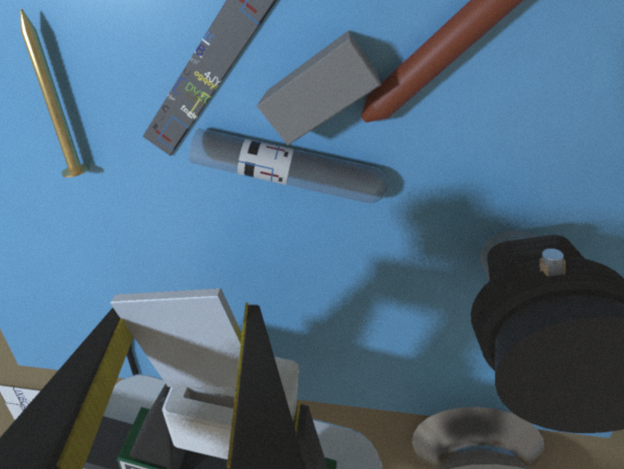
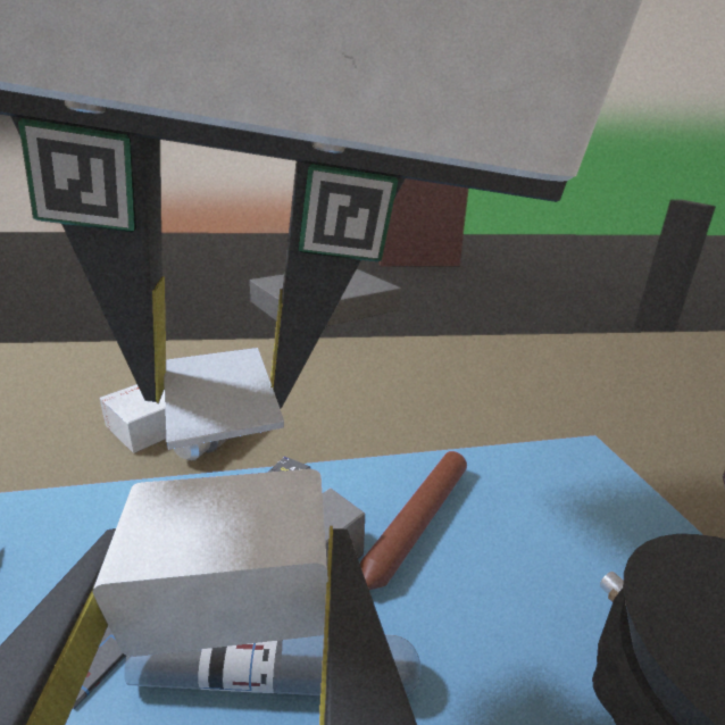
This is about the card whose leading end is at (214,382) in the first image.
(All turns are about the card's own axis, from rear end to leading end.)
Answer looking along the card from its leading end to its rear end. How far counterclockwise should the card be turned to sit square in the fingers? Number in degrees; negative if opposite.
-7
